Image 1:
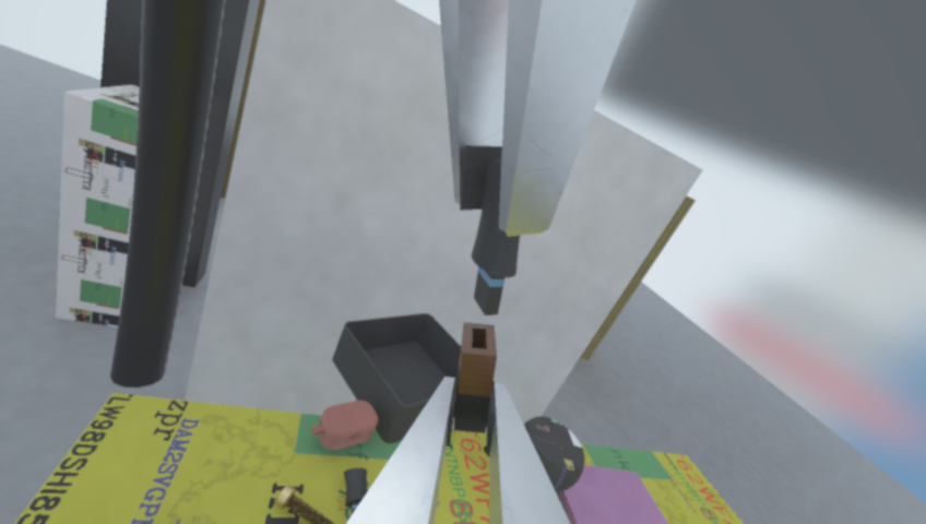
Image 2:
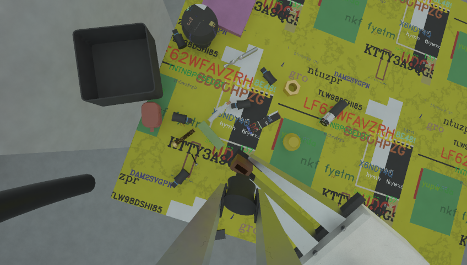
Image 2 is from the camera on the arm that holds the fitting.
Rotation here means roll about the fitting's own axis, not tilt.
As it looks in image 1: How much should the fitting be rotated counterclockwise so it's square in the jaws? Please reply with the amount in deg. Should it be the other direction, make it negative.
11
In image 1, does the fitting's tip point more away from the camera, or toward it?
Away
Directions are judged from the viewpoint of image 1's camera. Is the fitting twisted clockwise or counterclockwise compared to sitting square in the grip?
Clockwise
